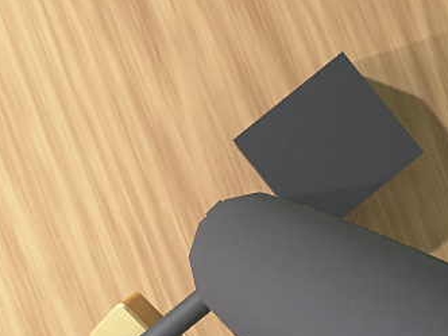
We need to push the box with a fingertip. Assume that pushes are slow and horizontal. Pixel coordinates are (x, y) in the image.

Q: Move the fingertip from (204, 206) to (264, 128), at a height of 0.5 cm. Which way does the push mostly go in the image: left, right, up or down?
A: up

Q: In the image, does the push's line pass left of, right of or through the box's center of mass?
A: Left of it

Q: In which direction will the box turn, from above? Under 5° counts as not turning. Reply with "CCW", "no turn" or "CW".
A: CW
